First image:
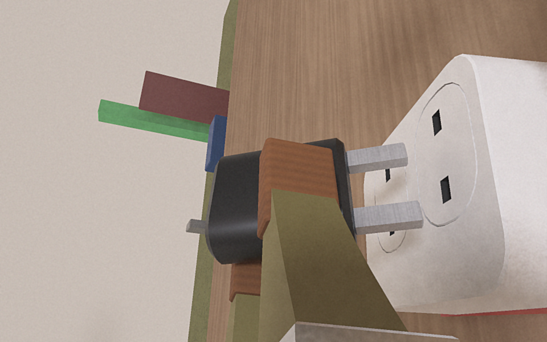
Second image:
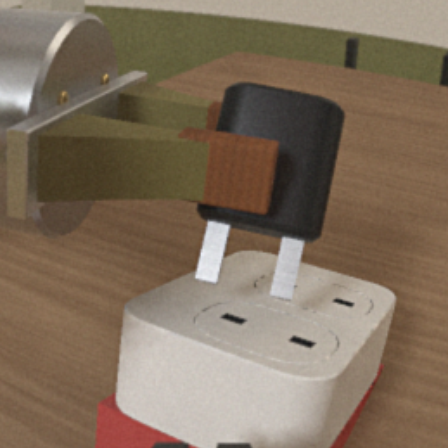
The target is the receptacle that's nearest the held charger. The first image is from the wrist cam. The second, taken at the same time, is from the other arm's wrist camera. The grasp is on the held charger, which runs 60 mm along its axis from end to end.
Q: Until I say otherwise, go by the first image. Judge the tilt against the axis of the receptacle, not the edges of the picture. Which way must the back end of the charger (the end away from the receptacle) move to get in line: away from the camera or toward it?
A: Toward it
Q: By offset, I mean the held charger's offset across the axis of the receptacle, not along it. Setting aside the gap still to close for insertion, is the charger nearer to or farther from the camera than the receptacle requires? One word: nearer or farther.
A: nearer
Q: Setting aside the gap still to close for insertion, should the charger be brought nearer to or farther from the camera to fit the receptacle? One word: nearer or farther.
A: farther
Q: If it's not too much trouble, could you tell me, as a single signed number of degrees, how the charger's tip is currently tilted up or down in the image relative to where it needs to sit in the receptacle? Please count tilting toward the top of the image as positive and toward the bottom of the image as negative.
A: +13°
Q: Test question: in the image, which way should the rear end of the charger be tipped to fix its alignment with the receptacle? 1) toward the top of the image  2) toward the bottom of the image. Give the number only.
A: 1
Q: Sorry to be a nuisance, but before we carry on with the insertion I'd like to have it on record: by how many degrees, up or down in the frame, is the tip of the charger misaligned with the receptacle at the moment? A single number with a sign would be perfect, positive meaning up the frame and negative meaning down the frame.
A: +13°
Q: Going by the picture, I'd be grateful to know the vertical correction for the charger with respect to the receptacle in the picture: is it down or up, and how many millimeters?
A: Up, 8.5 mm
